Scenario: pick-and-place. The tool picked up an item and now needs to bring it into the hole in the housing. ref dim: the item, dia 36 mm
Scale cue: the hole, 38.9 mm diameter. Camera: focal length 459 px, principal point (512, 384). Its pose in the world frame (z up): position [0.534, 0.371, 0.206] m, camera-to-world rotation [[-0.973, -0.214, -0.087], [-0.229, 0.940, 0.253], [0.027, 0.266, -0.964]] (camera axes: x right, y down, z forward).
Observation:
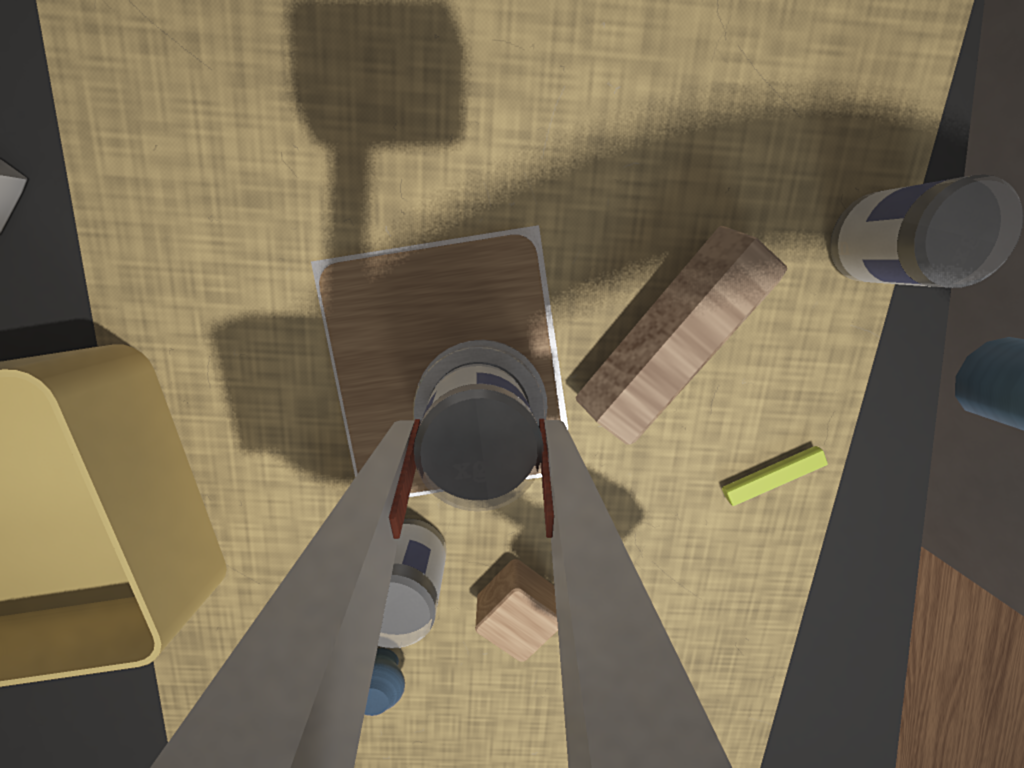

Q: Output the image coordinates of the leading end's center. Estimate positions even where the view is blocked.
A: (477, 411)

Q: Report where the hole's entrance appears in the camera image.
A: (478, 413)

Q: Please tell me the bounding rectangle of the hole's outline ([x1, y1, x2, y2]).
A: [427, 361, 530, 463]

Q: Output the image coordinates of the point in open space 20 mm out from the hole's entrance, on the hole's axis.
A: (475, 424)

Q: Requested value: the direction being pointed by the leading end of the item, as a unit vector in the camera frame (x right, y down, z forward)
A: [-0.08, -0.21, 0.97]

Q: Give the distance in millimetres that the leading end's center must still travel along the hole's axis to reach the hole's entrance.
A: Unclear when looking along the axis: probably 0 to 9 mm. A look from the side would settle it.

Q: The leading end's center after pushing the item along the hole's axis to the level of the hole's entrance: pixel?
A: (478, 409)

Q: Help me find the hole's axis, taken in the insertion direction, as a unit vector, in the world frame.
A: [-0.05, 0.13, -0.99]

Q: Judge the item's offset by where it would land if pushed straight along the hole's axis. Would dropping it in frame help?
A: Yes

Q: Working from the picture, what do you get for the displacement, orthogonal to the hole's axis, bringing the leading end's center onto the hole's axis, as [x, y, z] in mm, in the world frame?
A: [-0.5, 1.5, 0.2]

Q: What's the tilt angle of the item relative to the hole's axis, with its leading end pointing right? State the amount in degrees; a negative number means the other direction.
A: -4

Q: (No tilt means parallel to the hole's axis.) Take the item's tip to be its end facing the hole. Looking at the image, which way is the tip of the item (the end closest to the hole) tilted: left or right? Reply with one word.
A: left

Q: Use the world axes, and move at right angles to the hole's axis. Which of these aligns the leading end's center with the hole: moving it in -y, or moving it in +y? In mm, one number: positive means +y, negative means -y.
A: 1.5

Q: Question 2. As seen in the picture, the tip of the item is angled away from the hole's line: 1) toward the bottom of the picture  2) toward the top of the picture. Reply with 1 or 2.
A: 2

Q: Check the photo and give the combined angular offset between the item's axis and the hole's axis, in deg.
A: 7°
